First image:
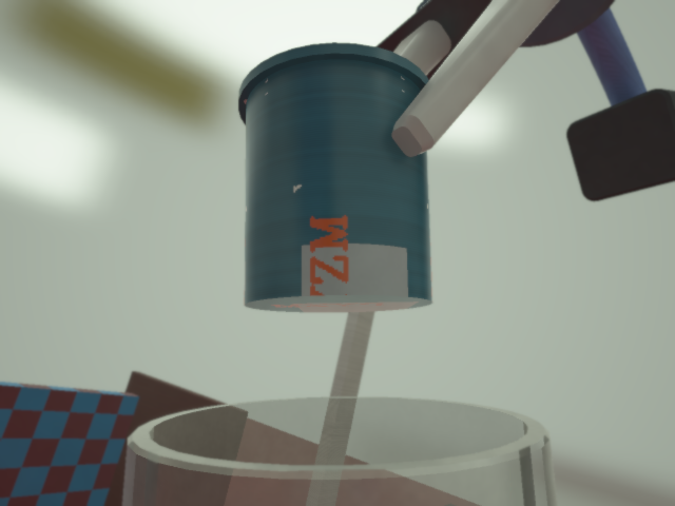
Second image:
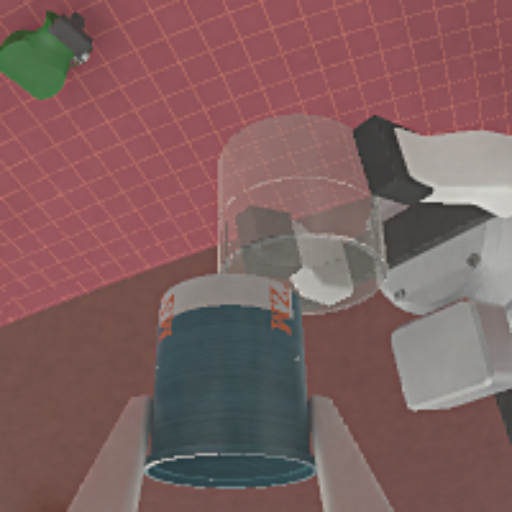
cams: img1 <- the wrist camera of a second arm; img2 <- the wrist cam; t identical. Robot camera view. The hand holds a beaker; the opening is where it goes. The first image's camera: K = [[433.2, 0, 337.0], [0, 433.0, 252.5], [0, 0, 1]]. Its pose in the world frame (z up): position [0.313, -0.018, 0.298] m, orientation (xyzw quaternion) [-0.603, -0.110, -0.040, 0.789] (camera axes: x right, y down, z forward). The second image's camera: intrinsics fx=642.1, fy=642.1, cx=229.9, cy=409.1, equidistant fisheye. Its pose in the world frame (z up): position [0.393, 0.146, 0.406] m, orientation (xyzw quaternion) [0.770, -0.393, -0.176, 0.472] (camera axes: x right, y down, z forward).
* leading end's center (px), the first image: [338, 305]
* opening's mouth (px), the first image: [338, 418]
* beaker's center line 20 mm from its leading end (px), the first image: [337, 202]
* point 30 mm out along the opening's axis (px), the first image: [335, 185]
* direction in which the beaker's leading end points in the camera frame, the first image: [0.01, 0.98, -0.21]
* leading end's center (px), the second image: [230, 307]
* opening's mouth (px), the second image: [303, 279]
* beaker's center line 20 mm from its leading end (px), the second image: [230, 386]
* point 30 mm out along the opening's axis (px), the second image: [307, 382]
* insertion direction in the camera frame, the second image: [0.00, -0.96, 0.29]
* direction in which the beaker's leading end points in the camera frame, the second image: [0.00, -0.96, 0.29]
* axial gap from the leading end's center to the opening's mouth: 16 mm
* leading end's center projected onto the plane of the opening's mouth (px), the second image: [230, 251]
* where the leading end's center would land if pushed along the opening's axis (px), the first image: [339, 395]

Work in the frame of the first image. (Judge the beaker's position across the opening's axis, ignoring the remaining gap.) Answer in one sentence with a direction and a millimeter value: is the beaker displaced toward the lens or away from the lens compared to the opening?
It is displaced 25 mm away from the lens.

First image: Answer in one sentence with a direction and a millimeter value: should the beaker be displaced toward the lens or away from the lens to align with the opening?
It should be displaced 25 mm toward the lens.

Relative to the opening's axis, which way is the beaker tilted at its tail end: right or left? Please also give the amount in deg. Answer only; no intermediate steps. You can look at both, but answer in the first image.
0°

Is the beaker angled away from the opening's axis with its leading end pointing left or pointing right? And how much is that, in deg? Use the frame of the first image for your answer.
0°

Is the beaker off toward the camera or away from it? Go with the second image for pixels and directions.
toward

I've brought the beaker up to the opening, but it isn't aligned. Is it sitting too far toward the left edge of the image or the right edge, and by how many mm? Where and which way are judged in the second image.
The left edge, 19 mm

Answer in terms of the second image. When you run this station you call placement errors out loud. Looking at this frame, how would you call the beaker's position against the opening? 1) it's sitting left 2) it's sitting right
1
